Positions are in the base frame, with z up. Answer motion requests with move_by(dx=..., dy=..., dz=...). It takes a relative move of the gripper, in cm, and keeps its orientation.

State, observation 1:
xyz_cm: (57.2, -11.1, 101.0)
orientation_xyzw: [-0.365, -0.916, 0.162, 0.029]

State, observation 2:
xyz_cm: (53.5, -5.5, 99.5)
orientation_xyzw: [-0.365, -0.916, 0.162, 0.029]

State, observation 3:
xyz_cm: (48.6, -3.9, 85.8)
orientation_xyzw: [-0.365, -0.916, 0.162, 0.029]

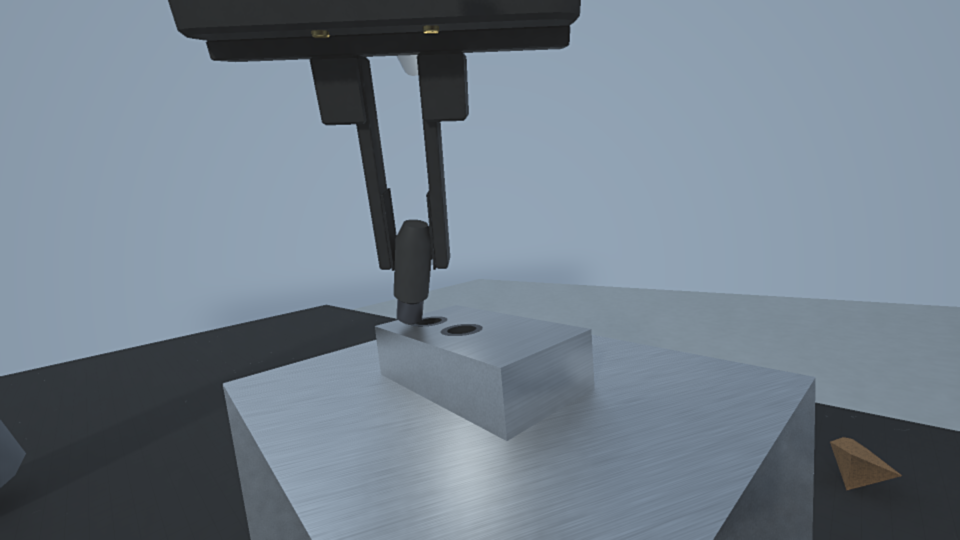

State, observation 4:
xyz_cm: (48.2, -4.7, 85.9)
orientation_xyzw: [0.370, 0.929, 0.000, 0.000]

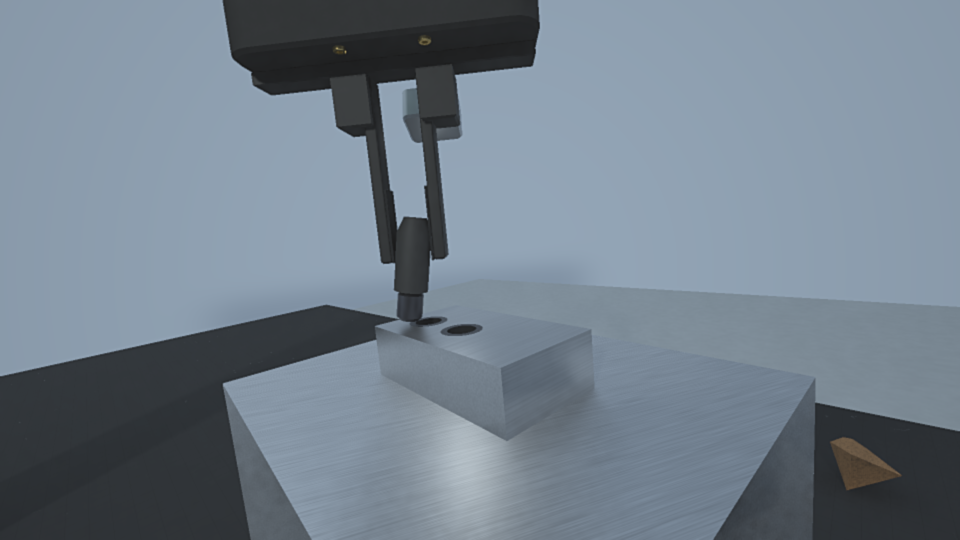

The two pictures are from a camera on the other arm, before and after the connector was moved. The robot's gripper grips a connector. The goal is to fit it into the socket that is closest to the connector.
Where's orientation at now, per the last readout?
[0.370, 0.929, 0.000, 0.000]
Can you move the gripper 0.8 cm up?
move_by(dx=0.0, dy=0.0, dz=0.8)
